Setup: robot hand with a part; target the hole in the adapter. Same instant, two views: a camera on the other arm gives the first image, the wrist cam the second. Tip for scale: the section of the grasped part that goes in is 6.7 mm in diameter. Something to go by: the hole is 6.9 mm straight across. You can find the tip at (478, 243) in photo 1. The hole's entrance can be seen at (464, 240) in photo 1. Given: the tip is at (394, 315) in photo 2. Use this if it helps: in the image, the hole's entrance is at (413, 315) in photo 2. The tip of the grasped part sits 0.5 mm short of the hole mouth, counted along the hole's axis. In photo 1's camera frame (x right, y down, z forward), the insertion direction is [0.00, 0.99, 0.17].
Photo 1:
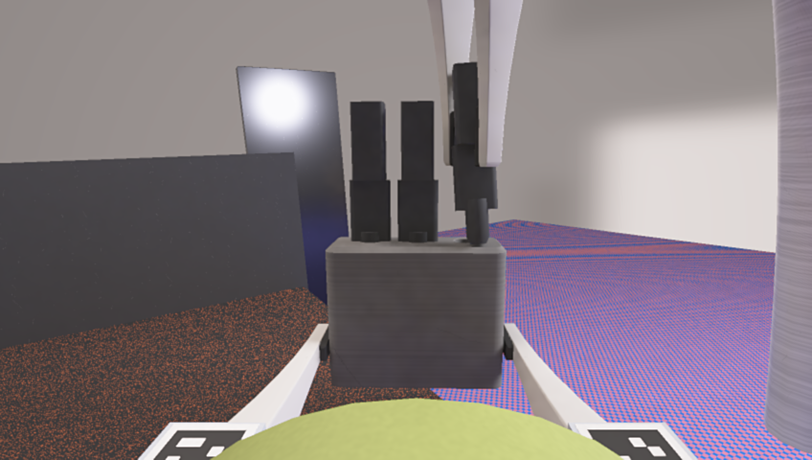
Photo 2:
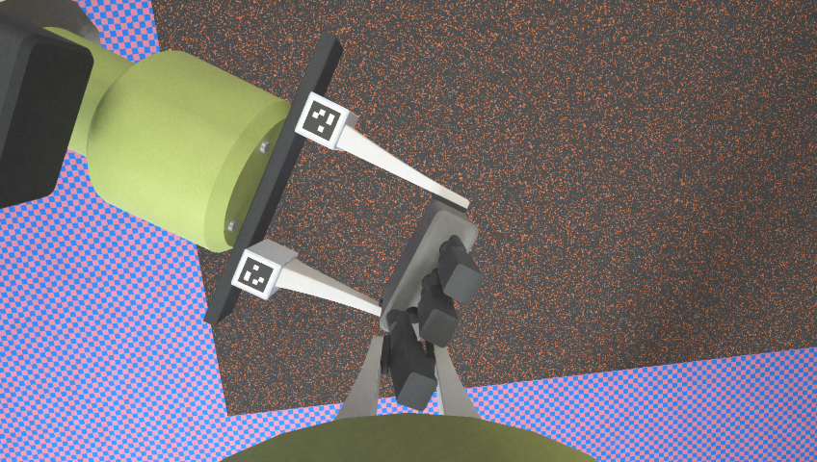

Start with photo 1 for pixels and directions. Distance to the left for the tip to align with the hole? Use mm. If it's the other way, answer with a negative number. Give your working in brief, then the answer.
Tip at (478, 243), hole at (464, 240)
Gap along the axis ≈ 0.5 mm
Pushed straight in, it lands at (478, 245)
Its miss has a component of 13.3 px to the right
Scale that way ≈ 3.41 px/mm
Offset = 13.3 / 3.41 = 3.9 mm
Final answer: 3.9
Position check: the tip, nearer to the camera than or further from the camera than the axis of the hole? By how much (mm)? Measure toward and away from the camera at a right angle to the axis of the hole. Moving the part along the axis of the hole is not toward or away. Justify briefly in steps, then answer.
Photo 1: tip at (478, 243), hole at (464, 240)
Photo 2: tip at (394, 315), hole at (413, 315)
Let g be the gap along the axis, d the offset away from photo 1's camera, and s the offset to the right in photo 1
s ≈ 3.9 mm
In photo 1 it looks -0.7 mm out along the axis: 0.98 g + 0.19 d = -0.7
In photo 2 it looks -7.4 mm across the axis (right is positive): 0.81 d - 0.58 s = -7.4
Solving: g = 0.5 mm, d = -6.3 mm
Final answer: nearer, 6.3 mm
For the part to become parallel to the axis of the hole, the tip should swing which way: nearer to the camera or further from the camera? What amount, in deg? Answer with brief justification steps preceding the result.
If it were straight, the part would be seen about 78° from end-on
It's seen about 86° from end-on
Its tail end leans 86 - 78 = 8° further from the camera, so its tip points nearer to the camera
Final answer: further, 8 degrees
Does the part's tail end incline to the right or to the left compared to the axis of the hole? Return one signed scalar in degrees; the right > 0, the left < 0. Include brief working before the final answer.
Tip at (478, 243)
50 mm back along its center line: (469, 68)
If it were straight, that would be at (482, 59)
The difference has a component of 13.3 px to the left
At about 3.67 px/mm, that's 13.3 / 3.67 = 3.6 mm
Its tail end leans asin(3.6 / 50) = 4° that way, so its tip points to the right
Final answer: -4
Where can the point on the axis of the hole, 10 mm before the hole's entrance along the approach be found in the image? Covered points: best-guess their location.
(465, 208)
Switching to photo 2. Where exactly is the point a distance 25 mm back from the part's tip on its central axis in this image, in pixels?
(403, 346)
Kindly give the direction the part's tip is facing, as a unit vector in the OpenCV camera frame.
[-0.17, -0.20, 0.96]
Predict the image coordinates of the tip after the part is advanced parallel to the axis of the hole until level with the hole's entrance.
(394, 314)
